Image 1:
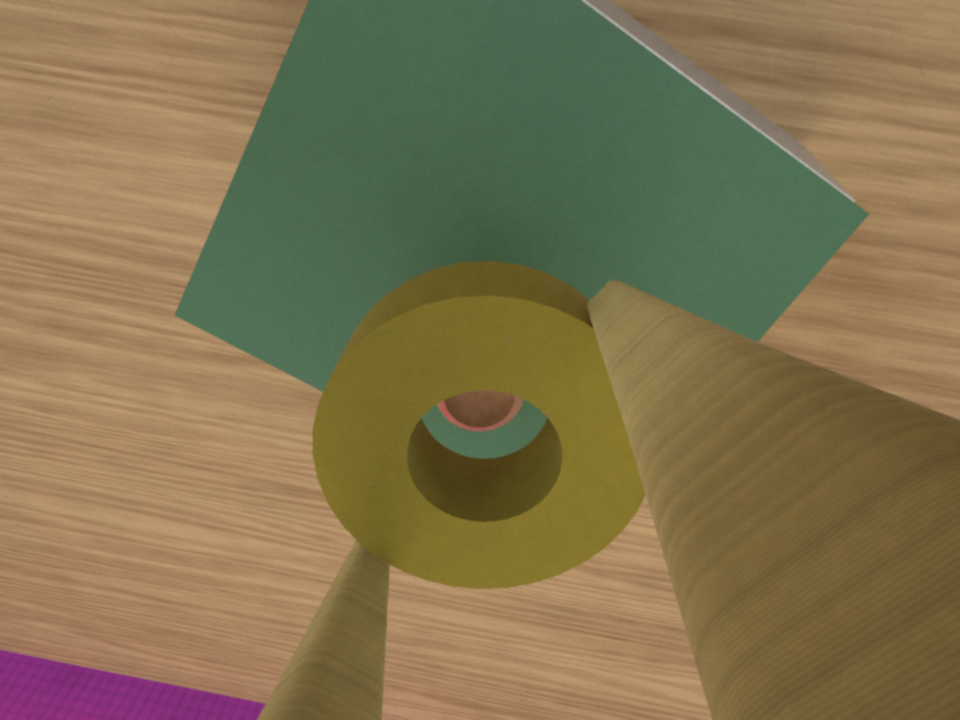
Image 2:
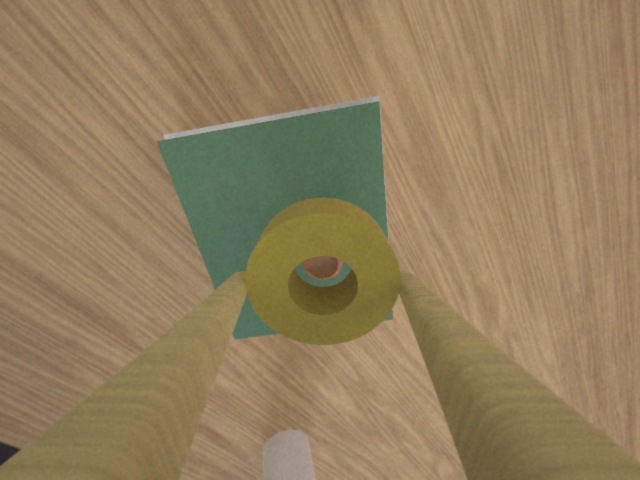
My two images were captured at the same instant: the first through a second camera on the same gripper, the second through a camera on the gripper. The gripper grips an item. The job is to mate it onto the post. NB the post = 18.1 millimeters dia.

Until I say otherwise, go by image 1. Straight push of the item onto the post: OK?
Yes. It's lined up and straight, so push it straight on.
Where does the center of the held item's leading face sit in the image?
(484, 402)
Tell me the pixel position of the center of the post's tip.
(479, 396)
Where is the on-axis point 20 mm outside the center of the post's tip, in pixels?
(478, 452)
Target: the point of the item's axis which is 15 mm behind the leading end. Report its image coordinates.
(484, 443)
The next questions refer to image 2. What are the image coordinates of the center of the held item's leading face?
(323, 261)
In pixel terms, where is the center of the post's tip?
(322, 264)
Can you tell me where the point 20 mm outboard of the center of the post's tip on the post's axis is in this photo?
(322, 290)
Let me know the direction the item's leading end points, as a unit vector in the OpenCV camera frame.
[0.00, -0.42, 0.91]
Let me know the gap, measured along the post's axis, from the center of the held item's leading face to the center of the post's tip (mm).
0.2
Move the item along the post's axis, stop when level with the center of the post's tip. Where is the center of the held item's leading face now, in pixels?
(323, 261)
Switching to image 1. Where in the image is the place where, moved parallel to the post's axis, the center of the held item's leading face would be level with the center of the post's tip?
(484, 402)
